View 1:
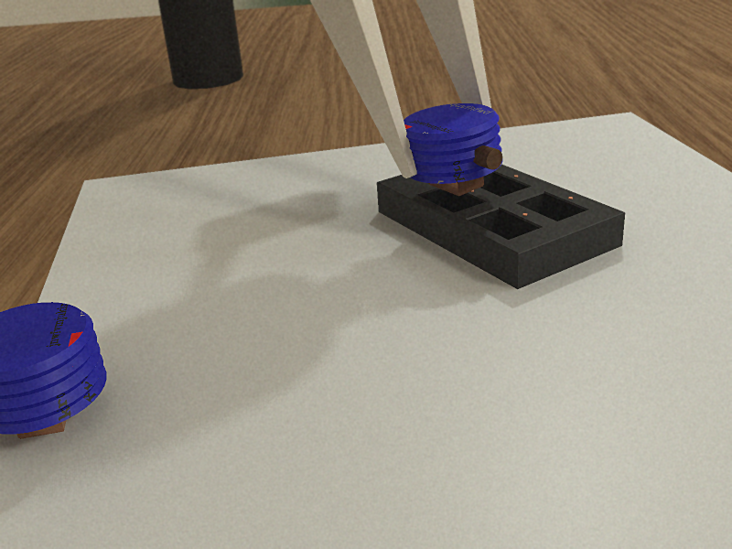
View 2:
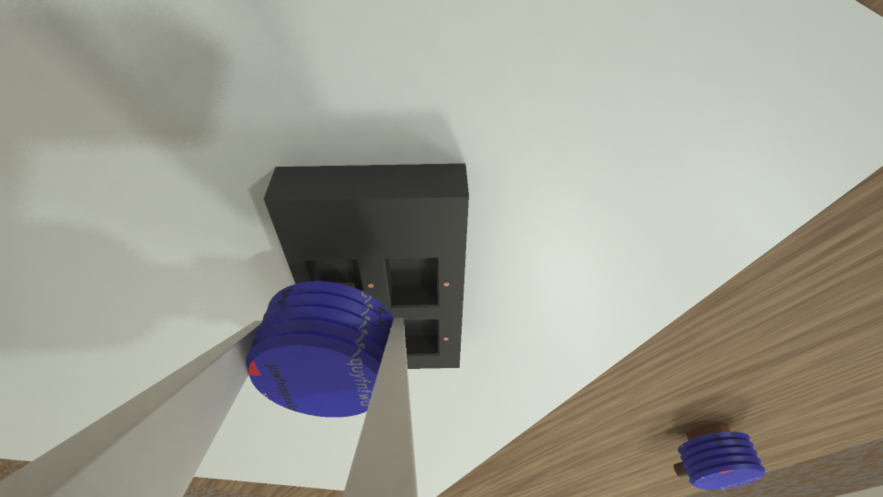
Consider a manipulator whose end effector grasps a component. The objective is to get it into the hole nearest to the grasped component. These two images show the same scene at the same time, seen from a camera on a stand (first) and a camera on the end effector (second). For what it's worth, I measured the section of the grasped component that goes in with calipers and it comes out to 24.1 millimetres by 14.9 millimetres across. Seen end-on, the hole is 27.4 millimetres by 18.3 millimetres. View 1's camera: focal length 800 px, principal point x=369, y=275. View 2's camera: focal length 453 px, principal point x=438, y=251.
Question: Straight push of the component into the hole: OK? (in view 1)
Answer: Not yet. Swing the component's back end 5° right, pivoting on its leading end. Shift the component 2 mm left. Then guide it straight in.
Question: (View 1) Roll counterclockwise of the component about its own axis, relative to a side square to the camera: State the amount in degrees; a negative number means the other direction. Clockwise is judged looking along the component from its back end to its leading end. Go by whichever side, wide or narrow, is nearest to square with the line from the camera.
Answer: 36
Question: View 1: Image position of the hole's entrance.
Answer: x=451, y=198
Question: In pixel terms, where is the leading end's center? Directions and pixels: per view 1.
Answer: x=455, y=185
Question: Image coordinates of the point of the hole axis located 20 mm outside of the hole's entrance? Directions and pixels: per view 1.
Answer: x=450, y=158
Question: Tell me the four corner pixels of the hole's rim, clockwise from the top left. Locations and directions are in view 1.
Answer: x=418, y=194, x=448, y=185, x=484, y=201, x=453, y=212
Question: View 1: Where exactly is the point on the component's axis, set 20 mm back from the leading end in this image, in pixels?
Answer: x=451, y=145
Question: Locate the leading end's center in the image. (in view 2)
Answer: x=339, y=303
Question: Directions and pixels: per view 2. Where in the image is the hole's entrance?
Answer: x=336, y=285
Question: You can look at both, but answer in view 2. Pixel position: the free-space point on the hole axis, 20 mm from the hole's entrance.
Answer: x=329, y=331
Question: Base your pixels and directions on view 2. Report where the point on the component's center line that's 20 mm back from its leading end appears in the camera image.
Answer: x=326, y=349
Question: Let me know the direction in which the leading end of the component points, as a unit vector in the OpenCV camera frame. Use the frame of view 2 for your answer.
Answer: [0.05, -0.69, 0.72]
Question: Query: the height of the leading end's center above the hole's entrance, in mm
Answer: 7
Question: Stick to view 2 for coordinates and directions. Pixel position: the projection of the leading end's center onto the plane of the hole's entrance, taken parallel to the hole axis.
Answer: x=341, y=288
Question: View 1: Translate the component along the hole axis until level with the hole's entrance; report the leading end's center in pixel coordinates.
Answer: x=455, y=198
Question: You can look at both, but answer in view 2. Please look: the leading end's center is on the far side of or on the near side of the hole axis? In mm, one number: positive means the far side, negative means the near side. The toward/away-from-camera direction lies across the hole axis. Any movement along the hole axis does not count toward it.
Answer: 1
